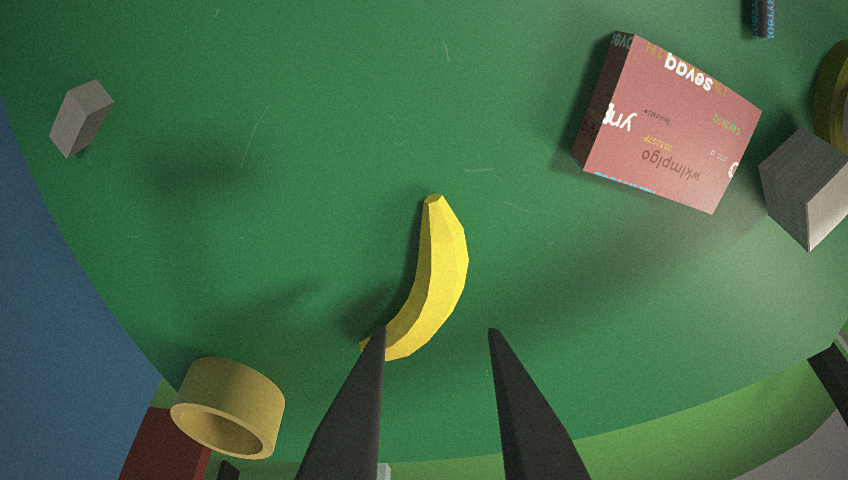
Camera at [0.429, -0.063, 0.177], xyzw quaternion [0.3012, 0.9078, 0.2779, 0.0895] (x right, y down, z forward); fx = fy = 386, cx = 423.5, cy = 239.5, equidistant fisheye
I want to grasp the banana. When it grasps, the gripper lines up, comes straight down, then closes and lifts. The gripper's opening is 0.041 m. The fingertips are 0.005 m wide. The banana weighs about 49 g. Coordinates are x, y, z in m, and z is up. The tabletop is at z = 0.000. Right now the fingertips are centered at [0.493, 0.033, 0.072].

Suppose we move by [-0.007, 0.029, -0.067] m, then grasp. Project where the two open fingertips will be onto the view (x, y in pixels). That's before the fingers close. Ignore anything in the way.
[438, 266] and [509, 267]

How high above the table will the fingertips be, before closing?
0.005 m

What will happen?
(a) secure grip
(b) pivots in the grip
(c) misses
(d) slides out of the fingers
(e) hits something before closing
e
